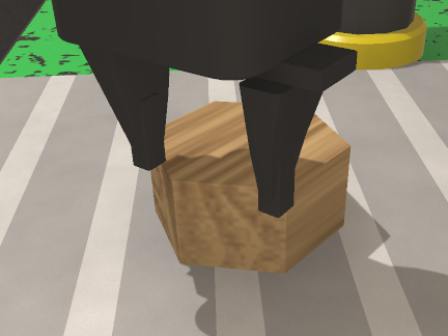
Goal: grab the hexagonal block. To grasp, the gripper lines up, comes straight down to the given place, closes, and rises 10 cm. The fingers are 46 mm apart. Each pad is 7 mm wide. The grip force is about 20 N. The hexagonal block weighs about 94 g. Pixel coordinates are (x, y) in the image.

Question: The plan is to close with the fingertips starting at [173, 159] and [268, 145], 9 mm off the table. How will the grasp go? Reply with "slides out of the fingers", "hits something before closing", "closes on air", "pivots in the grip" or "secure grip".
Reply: slides out of the fingers
